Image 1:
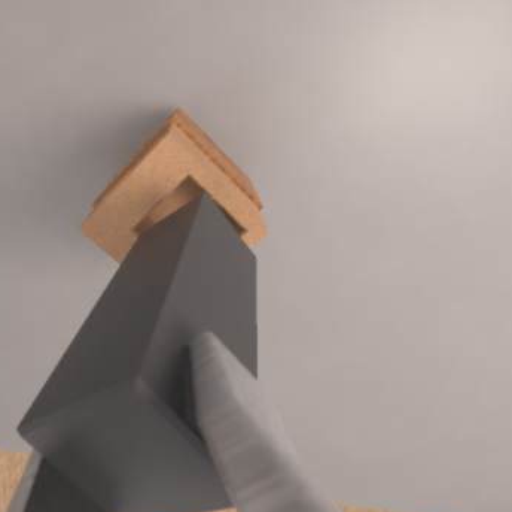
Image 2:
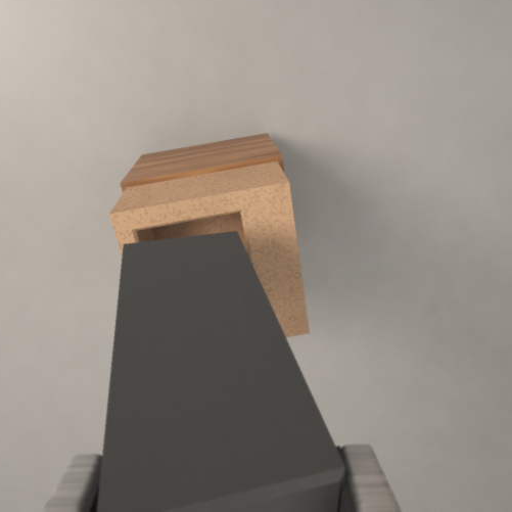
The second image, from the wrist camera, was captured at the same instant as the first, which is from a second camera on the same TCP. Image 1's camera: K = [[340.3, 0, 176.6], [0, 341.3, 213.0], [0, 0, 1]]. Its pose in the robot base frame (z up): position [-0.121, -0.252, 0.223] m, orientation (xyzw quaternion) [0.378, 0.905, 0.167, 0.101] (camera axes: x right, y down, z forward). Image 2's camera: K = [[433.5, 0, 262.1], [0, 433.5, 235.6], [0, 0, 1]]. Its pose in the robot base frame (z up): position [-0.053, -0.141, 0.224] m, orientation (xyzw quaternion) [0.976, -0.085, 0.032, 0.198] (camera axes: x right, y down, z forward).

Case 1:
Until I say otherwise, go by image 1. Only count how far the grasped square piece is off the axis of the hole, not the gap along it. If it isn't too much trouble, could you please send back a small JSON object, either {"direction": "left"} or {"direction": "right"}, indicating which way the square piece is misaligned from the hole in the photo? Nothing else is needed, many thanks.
{"direction": "right"}
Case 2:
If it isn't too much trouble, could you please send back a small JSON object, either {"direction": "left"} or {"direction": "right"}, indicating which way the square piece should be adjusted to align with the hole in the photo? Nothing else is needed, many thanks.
{"direction": "left"}
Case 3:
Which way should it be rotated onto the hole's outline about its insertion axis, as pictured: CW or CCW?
CCW
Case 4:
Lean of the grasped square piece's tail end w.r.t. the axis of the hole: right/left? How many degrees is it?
Left, 8°
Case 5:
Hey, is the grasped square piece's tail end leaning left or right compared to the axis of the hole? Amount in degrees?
Left, 8°
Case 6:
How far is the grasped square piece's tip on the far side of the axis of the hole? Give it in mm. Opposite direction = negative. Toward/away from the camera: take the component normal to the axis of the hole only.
-0.6
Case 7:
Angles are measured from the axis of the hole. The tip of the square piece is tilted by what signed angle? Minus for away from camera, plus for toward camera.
+3°
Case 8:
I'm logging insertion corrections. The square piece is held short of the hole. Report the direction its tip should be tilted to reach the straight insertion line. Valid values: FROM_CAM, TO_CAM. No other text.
FROM_CAM
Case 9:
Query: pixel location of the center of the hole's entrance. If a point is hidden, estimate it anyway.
(188, 230)
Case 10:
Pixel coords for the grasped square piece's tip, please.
(197, 244)
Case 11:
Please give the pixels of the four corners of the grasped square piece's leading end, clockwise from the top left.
(144, 233), (204, 193), (252, 254), (190, 287)
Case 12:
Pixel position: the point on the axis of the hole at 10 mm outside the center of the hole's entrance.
(187, 240)
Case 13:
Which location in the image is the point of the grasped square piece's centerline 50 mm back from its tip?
(170, 332)
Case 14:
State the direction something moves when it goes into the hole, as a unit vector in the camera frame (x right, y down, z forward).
[0.06, -0.38, 0.92]
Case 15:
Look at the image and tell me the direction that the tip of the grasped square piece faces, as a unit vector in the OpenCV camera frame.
[0.20, -0.41, 0.89]
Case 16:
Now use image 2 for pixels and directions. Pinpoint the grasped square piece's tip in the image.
(186, 283)
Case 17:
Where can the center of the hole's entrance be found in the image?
(199, 268)
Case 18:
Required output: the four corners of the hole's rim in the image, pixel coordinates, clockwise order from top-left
(135, 231), (240, 212), (257, 302), (161, 320)
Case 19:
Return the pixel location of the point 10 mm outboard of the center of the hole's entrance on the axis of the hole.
(198, 282)
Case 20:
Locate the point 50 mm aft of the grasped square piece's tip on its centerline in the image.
(205, 399)
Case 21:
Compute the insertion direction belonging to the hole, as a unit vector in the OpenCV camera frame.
[-0.10, -0.38, 0.92]
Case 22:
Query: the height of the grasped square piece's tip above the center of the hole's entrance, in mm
13.8 mm
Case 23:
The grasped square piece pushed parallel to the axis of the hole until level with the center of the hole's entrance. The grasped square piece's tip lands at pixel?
(189, 264)
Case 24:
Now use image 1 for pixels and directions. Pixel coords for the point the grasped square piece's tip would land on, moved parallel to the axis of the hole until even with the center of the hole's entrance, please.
(197, 229)
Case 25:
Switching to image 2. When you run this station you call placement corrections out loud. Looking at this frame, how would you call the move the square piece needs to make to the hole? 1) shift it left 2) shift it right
2
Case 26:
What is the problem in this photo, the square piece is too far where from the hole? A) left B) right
A
